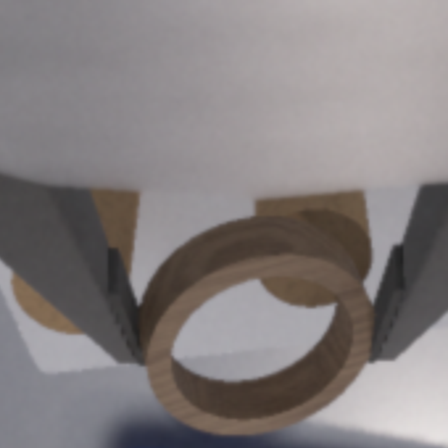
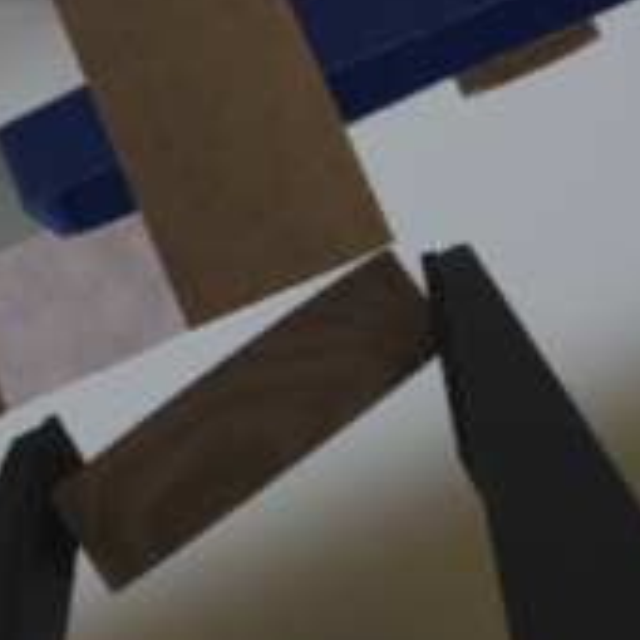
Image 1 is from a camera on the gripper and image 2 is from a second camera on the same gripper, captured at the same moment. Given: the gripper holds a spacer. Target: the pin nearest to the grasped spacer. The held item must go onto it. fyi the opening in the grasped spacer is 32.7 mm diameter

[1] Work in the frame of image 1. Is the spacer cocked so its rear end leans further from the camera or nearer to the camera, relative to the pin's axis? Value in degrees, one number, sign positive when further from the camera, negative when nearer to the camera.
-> 1
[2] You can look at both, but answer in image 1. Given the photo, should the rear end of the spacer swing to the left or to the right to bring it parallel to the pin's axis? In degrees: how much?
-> Left, 13°
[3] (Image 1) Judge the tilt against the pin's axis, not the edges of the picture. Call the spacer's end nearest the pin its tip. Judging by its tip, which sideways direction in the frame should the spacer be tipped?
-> Right
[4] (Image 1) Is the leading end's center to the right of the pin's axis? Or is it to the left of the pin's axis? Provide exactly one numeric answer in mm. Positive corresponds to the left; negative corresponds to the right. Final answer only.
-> 11.8
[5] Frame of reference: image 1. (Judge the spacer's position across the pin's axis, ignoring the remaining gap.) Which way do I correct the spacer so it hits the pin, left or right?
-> right
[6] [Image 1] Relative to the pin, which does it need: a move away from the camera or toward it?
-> toward
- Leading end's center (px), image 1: (249, 314)
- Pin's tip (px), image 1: (313, 261)
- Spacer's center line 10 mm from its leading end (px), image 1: (262, 351)
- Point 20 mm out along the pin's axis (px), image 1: (319, 337)
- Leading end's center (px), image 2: (222, 370)
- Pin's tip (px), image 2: (292, 286)
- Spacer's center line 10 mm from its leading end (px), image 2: (282, 458)
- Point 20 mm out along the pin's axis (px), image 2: (382, 494)
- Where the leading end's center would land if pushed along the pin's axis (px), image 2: (203, 326)
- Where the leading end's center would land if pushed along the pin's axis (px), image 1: (249, 297)
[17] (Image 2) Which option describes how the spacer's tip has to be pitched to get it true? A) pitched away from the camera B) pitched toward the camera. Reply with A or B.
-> B
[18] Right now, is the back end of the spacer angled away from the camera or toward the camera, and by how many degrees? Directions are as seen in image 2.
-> Toward the camera, 3 degrees
